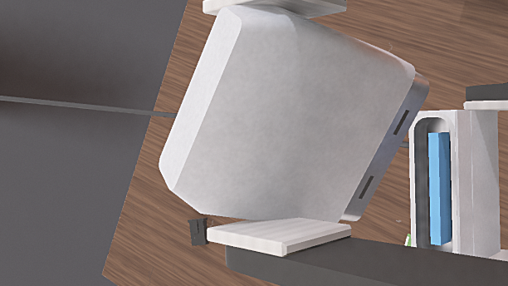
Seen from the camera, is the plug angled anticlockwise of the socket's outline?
No
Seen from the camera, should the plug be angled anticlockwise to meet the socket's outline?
Yes
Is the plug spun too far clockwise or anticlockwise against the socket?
clockwise
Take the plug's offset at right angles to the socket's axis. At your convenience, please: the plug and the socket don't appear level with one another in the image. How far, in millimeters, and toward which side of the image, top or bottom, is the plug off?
Toward the top, 9.6 mm
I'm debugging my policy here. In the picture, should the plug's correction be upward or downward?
Downward
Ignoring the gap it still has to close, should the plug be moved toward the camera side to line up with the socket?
No
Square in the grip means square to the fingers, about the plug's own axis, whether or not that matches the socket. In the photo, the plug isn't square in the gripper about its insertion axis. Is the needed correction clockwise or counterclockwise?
Counterclockwise
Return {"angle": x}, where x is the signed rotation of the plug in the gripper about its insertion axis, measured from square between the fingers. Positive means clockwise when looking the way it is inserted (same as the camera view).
{"angle": 27.5}
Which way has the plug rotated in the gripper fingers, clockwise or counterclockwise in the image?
Clockwise
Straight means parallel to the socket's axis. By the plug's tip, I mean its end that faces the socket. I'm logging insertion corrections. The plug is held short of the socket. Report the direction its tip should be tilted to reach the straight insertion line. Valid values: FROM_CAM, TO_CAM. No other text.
FROM_CAM
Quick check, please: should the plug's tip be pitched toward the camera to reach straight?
No
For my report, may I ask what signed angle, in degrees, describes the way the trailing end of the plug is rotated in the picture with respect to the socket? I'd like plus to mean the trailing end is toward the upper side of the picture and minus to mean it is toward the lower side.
+14.8°
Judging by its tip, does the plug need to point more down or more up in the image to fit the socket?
up
